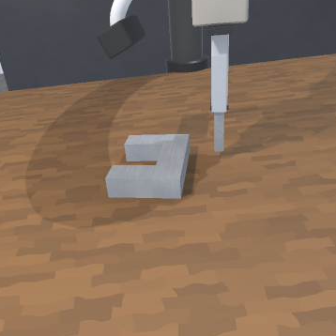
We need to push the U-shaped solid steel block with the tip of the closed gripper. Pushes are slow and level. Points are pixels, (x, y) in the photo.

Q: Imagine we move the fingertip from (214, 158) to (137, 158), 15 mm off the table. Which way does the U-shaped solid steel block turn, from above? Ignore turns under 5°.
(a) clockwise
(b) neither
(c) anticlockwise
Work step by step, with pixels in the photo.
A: In the photo, it goes mostly left.
The center of mass is at (157, 163). Projected to the push's height, it's at (157, 158).
The push's line passes through the center of mass.
Pushing left, through the center of mass, slides it with almost no turn.
Answer: b
